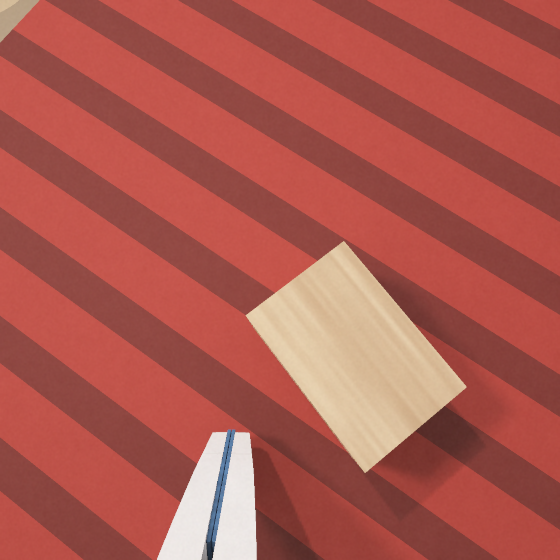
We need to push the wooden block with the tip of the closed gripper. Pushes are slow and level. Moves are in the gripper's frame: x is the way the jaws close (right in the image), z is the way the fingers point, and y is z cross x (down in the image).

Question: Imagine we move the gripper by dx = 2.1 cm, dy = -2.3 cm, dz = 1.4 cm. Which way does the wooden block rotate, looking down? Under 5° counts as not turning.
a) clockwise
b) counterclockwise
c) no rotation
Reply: a

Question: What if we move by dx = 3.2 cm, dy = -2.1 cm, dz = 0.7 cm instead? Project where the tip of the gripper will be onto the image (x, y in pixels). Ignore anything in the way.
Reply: (334, 374)
